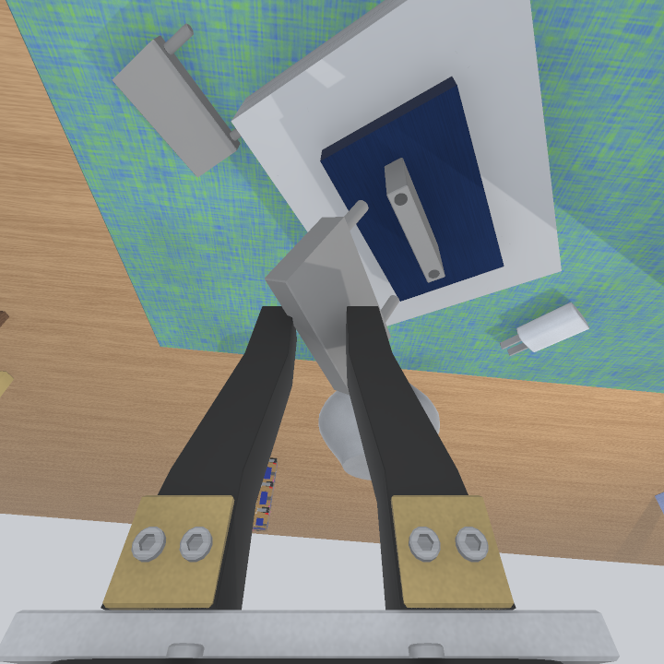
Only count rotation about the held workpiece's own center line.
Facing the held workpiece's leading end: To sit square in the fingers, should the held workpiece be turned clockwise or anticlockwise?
Anticlockwise

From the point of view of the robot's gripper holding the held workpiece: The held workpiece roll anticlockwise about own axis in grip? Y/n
Yes

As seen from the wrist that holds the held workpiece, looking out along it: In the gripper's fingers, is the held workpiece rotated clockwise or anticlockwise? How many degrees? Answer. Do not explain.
Anticlockwise, 25 degrees

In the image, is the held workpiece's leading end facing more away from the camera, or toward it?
Away
